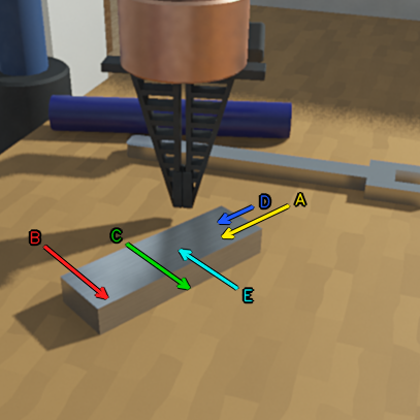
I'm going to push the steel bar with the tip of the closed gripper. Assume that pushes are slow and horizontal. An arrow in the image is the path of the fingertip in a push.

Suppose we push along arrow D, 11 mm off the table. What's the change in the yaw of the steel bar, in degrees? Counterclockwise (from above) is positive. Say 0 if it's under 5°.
0
